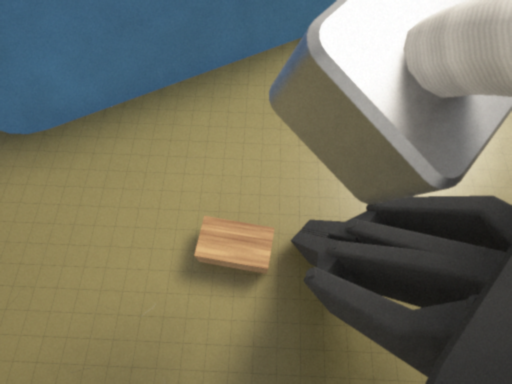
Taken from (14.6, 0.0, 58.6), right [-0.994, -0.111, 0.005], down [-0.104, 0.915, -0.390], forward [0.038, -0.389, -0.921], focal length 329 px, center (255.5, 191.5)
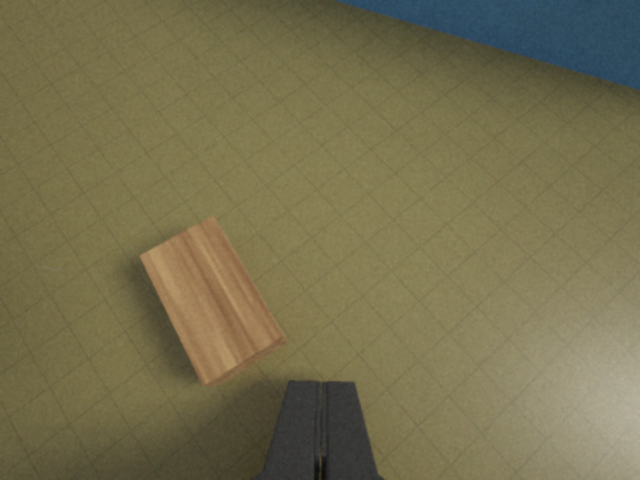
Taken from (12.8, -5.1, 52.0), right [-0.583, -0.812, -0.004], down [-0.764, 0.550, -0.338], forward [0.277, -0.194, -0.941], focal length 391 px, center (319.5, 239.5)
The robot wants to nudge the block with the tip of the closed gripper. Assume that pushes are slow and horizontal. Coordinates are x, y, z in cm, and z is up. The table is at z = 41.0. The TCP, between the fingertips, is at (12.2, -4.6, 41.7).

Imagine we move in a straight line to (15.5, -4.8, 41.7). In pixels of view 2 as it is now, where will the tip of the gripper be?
(252, 297)

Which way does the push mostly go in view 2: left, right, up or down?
up

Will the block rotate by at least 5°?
Yes
